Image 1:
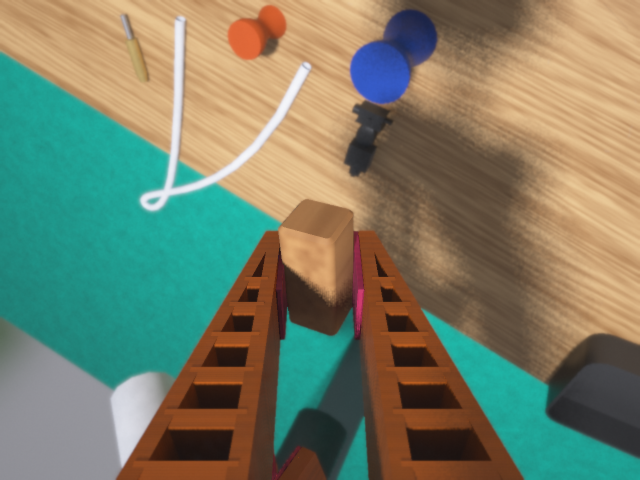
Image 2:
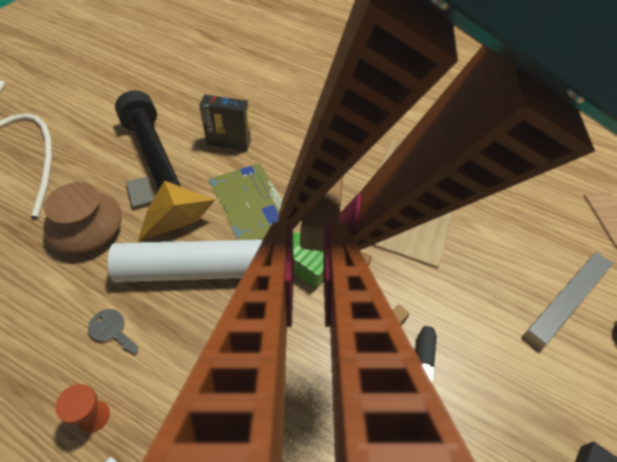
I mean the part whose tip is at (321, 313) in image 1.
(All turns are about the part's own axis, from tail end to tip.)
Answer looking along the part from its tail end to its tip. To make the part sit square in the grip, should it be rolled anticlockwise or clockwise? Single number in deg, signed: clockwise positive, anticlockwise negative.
-26

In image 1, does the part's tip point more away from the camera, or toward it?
Away
